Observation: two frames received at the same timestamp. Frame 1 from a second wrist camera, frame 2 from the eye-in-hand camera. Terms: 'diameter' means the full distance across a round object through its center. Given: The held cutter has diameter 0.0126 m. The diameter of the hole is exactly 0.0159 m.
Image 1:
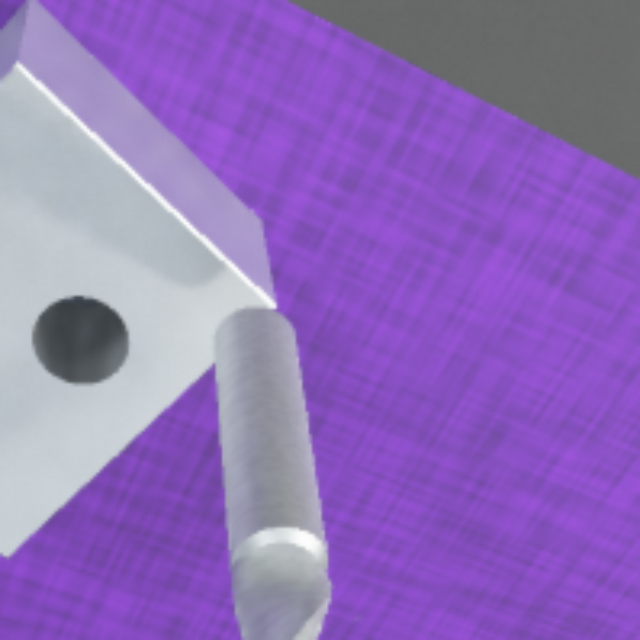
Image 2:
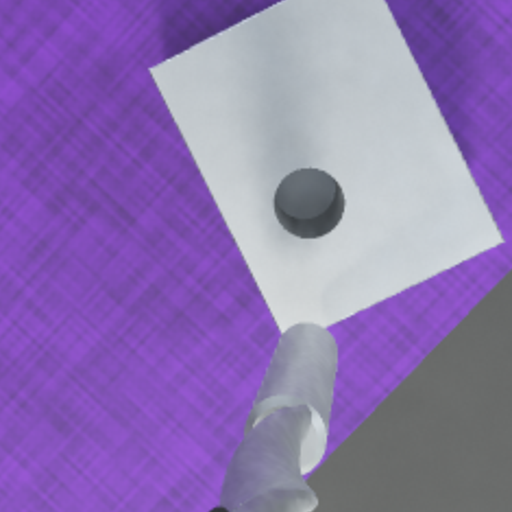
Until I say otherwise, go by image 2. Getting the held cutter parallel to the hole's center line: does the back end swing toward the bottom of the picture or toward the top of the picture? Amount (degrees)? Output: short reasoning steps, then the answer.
Leading end at (307, 351)
50 mm back along its center line: (285, 433)
If it were straight, that would be at (321, 447)
The difference has a component of 12.5 px toward the top of the picture
At about 6.43 px/mm, that's 12.5 / 6.43 = 1.9 mm
Its back end leans asin(1.9 / 50) = 2° that way, so its leading end points toward the bottom of the picture
Final answer: 2 deg down

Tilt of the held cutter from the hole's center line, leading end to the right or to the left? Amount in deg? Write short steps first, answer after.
Leading end at (307, 351)
50 mm back along its center line: (285, 433)
If it were straight, that would be at (321, 447)
The difference has a component of 35.7 px to the left
At about 6.55 px/mm, that's 35.7 / 6.55 = 5.5 mm
Its back end leans asin(5.5 / 50) = 6° that way, so its leading end points to the right
Final answer: 6 deg right

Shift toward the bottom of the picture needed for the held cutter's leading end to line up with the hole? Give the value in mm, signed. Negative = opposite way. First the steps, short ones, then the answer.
Leading end at (307, 351), hole at (309, 203)
Gap along the axis ≈ 15.9 mm
Pushed straight in, it lands at (304, 330)
Its miss has a component of 127.1 px toward the bottom of the picture
Scale that way ≈ 4.45 px/mm
Offset = 127.1 / 4.45 = 28.6 mm
Final answer: -28.6
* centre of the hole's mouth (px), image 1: (81, 341)
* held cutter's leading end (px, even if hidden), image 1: (254, 337)
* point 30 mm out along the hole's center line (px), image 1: (75, 435)
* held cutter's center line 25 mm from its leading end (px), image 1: (265, 438)
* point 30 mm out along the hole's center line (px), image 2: (316, 224)
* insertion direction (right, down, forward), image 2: [0.06, -0.05, 1.00]
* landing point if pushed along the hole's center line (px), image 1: (247, 292)

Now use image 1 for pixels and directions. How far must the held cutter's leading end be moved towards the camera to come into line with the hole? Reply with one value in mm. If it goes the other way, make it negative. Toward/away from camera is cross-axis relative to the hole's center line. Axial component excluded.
-8.1

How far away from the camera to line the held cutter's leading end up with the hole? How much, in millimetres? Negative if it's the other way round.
8.1
